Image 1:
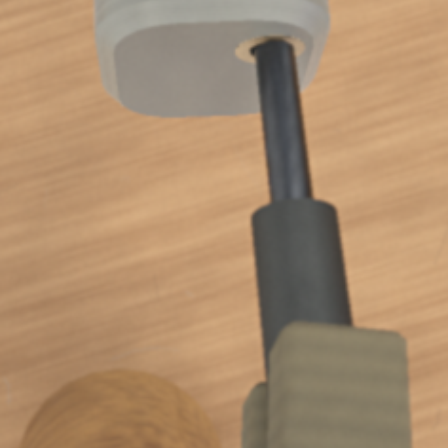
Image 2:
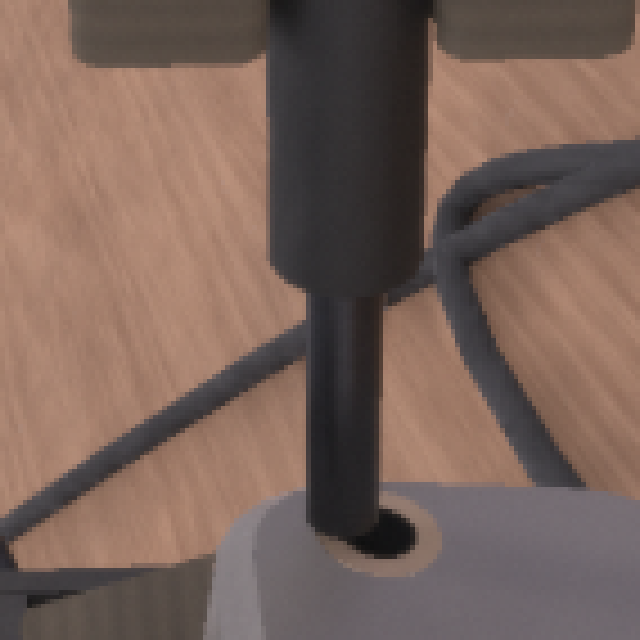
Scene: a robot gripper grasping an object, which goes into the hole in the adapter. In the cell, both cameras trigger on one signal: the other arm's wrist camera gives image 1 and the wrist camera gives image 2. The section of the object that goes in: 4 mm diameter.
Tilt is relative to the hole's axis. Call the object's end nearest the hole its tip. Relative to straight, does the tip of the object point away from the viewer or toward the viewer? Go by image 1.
away
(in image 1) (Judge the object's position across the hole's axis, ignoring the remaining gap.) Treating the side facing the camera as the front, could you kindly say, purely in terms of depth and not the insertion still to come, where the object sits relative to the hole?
In front of it
